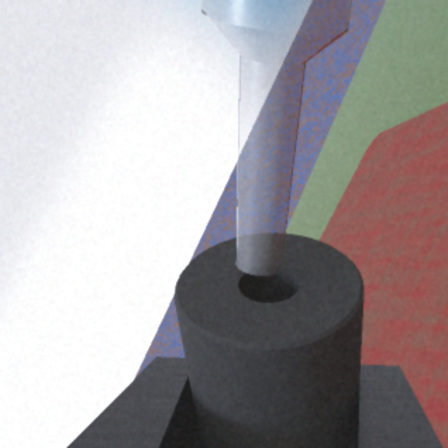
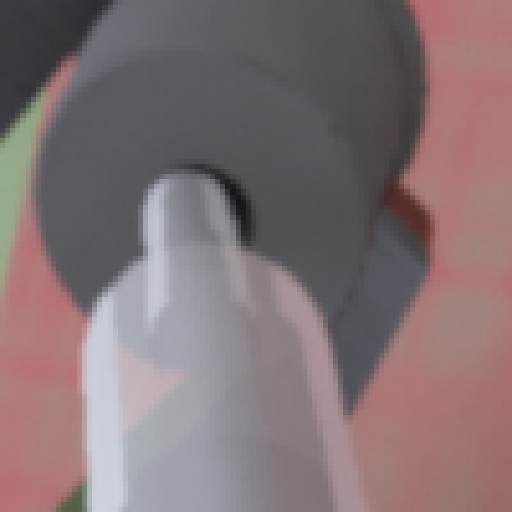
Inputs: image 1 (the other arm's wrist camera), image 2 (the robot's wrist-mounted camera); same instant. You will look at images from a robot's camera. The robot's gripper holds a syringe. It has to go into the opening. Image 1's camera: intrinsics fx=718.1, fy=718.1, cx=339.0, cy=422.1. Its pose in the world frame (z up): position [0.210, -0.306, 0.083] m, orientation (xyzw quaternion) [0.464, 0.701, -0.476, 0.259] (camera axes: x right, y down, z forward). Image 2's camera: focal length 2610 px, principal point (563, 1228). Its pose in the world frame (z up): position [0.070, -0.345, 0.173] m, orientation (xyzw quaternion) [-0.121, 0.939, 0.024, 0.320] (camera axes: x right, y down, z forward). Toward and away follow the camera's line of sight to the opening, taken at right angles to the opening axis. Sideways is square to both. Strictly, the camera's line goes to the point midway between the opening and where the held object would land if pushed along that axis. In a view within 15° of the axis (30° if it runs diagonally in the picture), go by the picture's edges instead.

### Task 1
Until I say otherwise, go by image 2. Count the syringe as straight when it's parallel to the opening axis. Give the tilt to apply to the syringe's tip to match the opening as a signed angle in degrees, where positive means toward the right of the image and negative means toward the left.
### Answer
+9°
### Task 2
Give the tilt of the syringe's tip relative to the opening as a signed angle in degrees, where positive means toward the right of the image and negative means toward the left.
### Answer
-9°
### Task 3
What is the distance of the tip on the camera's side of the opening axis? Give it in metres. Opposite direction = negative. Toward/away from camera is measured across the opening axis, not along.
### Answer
0.001
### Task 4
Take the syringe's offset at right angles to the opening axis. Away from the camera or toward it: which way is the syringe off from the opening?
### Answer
toward
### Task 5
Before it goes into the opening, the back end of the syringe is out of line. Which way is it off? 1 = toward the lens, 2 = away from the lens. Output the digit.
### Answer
1
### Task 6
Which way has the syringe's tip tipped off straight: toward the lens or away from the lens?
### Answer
Away from the lens, by 8°.
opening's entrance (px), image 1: (269, 283)
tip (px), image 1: (259, 265)
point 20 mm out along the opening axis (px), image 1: (256, 93)
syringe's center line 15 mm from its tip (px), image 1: (268, 116)
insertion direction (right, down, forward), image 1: [-0.02, 0.68, 0.74]
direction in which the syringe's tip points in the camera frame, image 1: [-0.13, 0.79, 0.59]
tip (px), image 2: (187, 212)
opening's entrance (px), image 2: (199, 219)
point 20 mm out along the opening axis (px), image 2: (143, 373)
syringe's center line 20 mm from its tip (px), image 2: (205, 344)
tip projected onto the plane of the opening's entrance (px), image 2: (192, 200)
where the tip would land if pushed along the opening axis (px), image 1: (260, 279)
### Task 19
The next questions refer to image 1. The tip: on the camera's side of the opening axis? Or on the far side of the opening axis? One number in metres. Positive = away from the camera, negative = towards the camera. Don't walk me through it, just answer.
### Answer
0.001
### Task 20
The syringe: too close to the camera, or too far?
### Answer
Too far
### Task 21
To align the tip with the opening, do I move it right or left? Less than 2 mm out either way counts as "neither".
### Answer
neither
